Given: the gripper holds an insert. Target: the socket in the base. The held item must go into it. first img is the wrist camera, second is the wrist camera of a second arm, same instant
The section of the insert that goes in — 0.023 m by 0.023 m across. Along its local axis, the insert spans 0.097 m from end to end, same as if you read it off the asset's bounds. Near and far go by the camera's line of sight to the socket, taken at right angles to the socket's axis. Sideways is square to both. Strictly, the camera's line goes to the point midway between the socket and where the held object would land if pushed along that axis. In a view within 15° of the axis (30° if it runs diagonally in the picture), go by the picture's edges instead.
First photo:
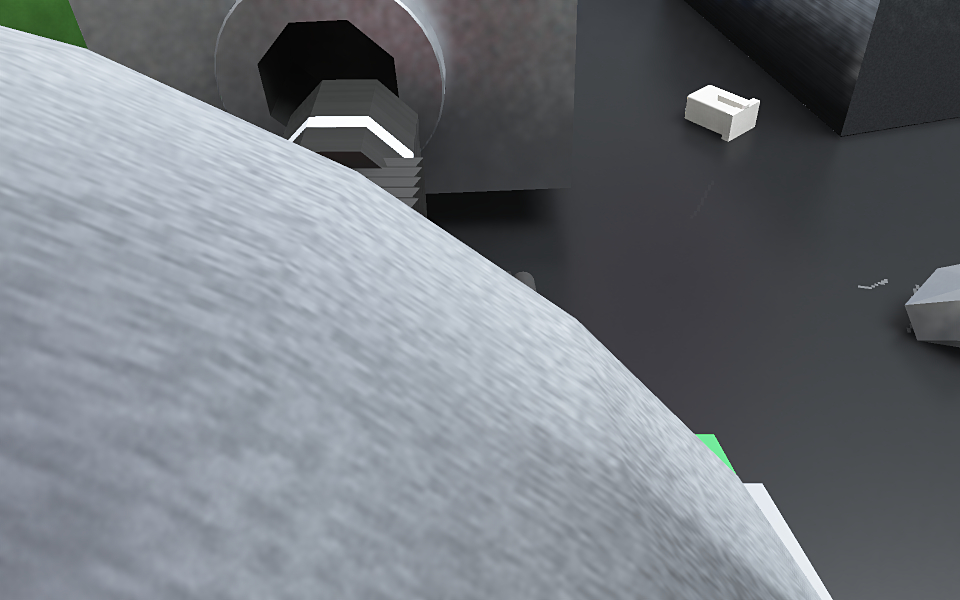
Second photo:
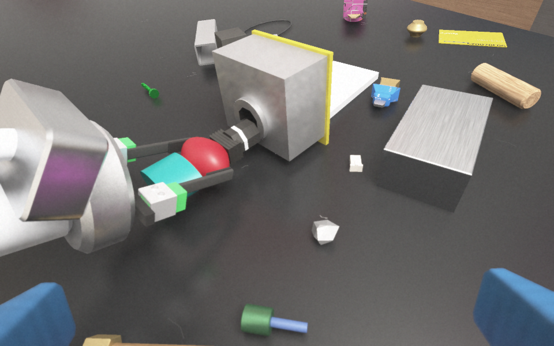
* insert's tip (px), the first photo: (358, 135)
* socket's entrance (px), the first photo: (330, 87)
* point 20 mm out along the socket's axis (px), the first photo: (312, 144)
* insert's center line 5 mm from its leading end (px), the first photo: (354, 148)
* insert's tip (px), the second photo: (251, 131)
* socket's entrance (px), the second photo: (248, 120)
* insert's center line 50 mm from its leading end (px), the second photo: (206, 158)
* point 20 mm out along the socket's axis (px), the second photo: (230, 131)
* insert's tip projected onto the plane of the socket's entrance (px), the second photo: (252, 131)
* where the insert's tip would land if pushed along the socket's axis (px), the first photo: (358, 134)

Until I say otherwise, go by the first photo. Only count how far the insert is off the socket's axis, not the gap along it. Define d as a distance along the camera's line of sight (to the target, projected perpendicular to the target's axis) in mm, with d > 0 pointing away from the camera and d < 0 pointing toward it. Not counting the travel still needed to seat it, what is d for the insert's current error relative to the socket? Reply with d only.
7.4

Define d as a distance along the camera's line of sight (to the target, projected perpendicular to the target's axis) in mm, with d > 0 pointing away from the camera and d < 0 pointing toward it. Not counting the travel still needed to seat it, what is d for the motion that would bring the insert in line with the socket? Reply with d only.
-7.4
